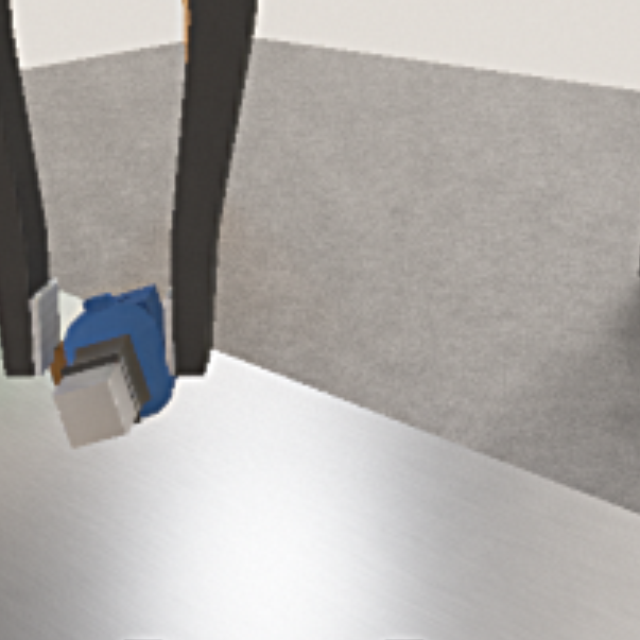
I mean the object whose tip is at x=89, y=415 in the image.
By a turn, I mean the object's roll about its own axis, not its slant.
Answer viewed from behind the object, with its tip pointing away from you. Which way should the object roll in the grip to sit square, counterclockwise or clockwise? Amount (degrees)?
16° counterclockwise
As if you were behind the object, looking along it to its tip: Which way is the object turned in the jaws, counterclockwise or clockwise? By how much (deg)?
16° clockwise
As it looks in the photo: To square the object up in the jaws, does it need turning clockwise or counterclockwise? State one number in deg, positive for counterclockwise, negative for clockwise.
-16
